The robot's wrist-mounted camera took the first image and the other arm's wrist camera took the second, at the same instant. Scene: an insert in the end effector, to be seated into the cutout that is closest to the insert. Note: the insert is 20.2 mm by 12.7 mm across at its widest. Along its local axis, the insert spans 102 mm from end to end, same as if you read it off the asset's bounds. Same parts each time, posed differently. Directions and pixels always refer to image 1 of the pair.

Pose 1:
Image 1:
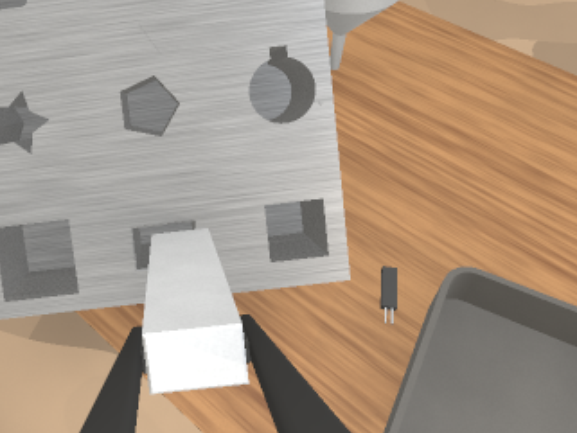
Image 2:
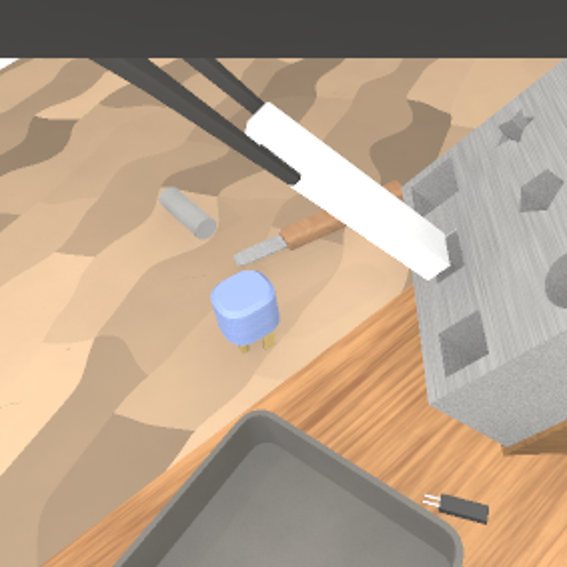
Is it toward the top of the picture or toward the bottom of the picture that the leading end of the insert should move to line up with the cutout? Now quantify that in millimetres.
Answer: 0.9 mm down
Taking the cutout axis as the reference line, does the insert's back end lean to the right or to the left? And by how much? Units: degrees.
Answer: 0°

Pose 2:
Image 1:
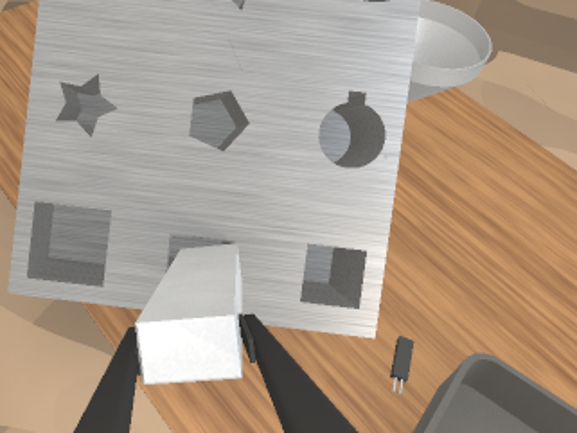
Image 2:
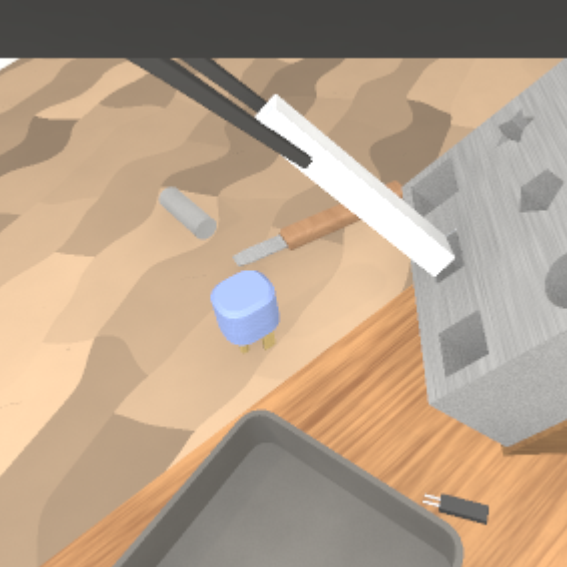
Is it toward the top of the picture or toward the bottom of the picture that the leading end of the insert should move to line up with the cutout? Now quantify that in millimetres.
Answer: 0.3 mm up
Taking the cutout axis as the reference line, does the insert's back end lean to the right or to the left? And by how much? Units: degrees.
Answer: 7° left

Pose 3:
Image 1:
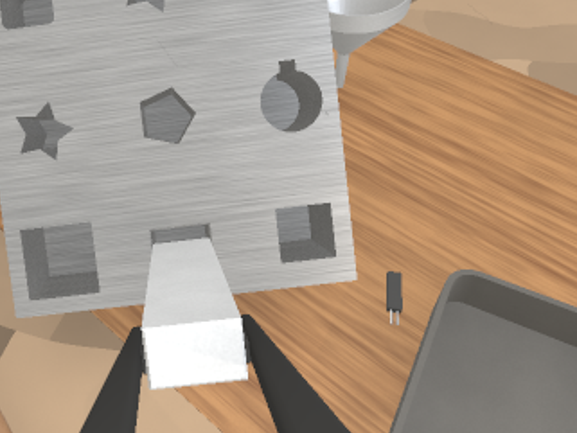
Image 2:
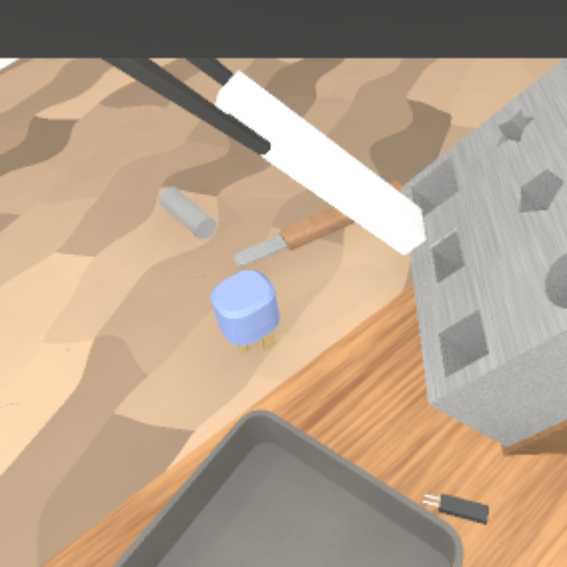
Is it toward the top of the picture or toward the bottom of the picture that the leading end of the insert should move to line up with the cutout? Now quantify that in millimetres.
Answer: 0.0 mm
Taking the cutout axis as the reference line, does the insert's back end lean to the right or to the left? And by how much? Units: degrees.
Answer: 0°
